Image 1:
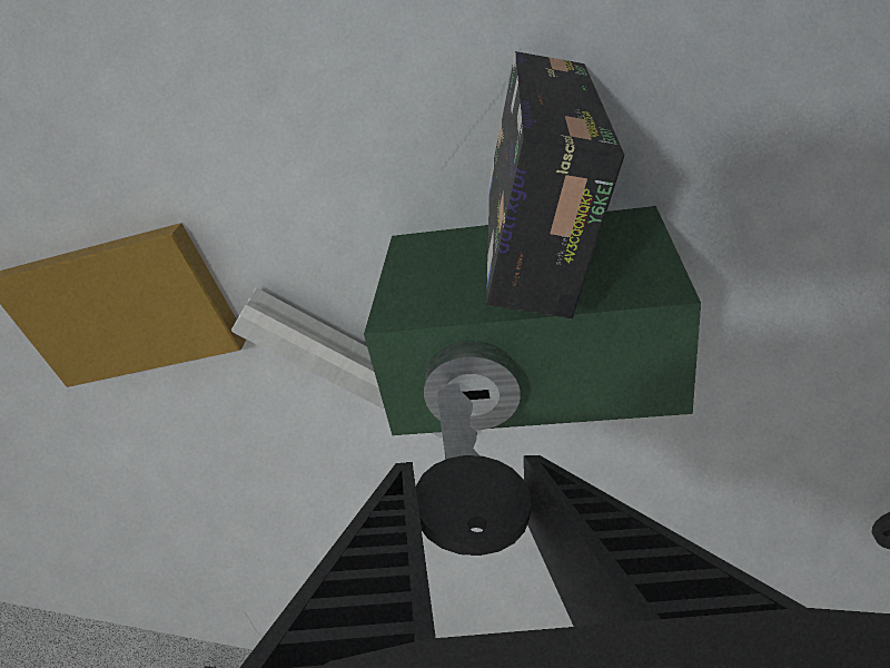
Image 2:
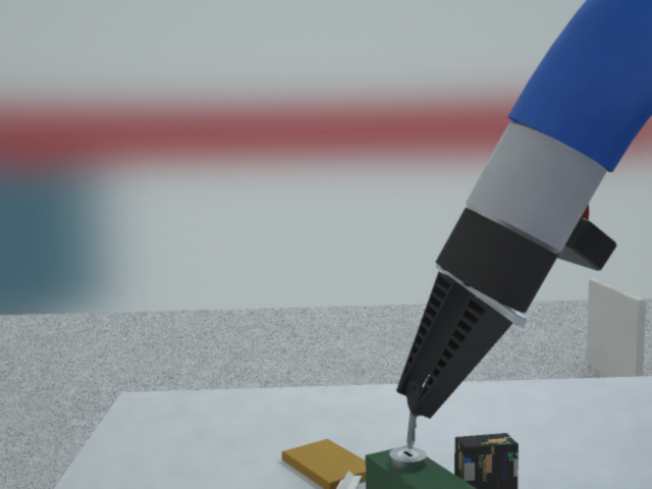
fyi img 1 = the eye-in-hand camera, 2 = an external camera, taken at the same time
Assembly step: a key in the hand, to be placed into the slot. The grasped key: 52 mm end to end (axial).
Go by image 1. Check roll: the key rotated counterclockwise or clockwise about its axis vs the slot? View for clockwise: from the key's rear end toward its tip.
Clockwise

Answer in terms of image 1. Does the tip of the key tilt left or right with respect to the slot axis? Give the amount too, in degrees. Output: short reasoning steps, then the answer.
Tip at (453, 388)
50 mm back along its center line: (478, 541)
If it were straight, that would be at (439, 548)
The difference has a component of 38.4 px right
At about 4.95 px/mm, that's 38.4 / 4.95 = 7.8 mm
Its rear end leans asin(7.8 / 50) = 9° that way, so its tip points left
=> Left, 9°

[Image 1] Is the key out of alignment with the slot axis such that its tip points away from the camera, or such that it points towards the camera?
Away

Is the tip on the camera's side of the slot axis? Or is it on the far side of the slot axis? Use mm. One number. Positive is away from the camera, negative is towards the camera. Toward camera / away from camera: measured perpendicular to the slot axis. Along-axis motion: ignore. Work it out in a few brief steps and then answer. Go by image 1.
Image 1: tip at (453, 388), slot at (471, 395)
Image 2: tip at (410, 448), slot at (408, 454)
Let g be the gap along the axis, d the offset away from image 1's camera, and s the offset to the right in image 1
s ≈ -5.1 mm
In image 1 it looks -1.6 mm out along the axis: 0.65 g + 0.76 d + 0.02 s = -1.6
In image 2 it looks 4.0 mm out along the axis: 0.92 g - 0.15 d - 0.37 s = 4.0
Solving: g = 1.7 mm, d = -3.5 mm
=> -3.5
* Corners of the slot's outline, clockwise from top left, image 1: (453, 392), (488, 389), (490, 398), (455, 401)
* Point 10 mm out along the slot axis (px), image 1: (470, 420)
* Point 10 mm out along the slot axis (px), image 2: (408, 440)
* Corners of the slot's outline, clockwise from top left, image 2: (402, 452), (406, 451), (413, 456), (409, 457)
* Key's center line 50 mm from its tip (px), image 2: (417, 384)
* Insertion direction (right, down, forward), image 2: [0.02, 0.99, 0.13]
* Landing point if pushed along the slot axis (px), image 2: (410, 450)
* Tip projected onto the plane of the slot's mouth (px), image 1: (453, 383)

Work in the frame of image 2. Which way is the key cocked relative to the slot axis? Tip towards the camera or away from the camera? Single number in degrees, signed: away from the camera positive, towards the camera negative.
7
